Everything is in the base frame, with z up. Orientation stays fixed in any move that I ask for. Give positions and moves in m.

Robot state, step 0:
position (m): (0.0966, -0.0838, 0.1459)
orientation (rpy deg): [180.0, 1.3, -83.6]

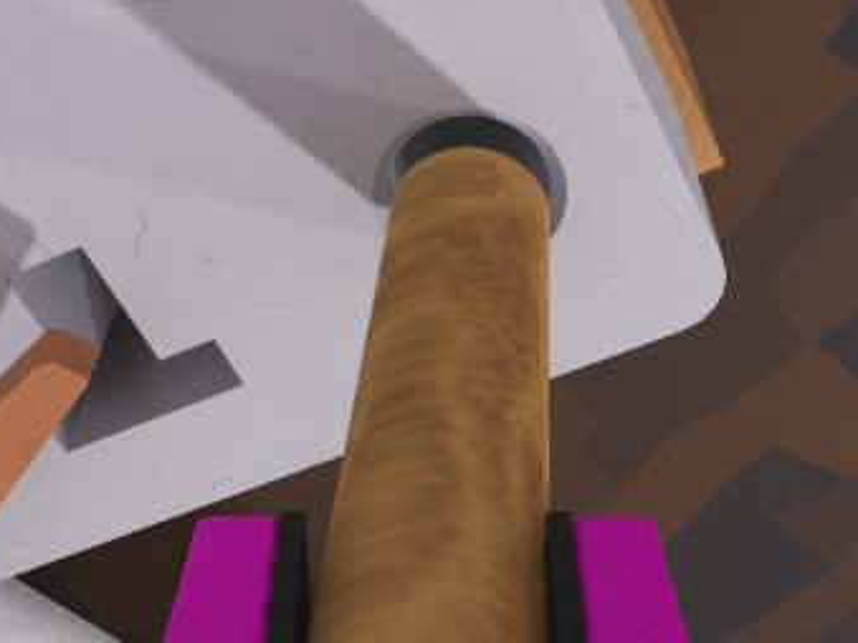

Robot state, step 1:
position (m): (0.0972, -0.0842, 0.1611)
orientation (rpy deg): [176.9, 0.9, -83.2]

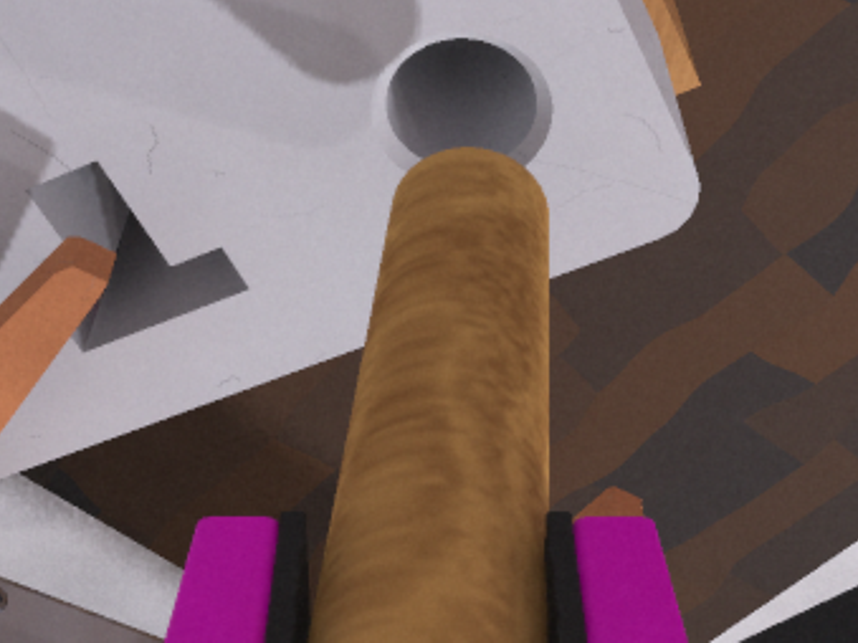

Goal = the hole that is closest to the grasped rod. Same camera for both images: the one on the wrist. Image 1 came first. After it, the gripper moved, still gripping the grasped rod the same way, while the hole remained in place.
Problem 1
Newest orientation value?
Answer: [176.9, 0.9, -83.2]

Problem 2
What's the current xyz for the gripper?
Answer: (0.0972, -0.0842, 0.1611)

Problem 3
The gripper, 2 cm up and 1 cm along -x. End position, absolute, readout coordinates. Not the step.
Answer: (0.0872, -0.0842, 0.1811)
